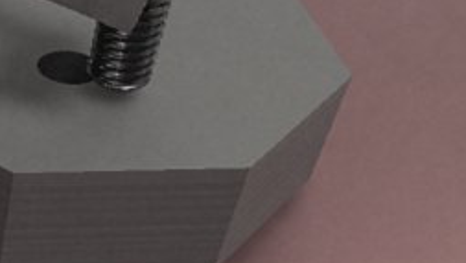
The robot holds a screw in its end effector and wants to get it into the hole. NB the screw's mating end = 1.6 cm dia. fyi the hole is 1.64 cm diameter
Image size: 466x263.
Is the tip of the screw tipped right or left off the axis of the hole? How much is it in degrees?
left, 1°
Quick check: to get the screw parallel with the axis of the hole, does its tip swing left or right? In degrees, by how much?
right, 1°
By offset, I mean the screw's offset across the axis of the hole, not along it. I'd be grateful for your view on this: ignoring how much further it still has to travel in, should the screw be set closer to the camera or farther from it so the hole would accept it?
farther
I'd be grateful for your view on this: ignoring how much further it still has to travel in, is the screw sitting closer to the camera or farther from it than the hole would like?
closer
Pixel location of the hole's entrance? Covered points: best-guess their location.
(69, 67)
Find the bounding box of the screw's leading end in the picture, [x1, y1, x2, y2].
[88, 58, 148, 91]
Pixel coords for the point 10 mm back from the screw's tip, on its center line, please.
(127, 36)
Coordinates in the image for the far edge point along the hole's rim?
(73, 51)
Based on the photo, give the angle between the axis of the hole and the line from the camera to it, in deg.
61°
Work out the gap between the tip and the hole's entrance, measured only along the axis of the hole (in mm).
4.0 mm
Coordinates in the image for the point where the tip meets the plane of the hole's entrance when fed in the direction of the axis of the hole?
(115, 89)
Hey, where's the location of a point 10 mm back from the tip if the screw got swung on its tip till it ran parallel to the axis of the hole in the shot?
(127, 36)
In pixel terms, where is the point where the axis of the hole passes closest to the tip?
(72, 52)
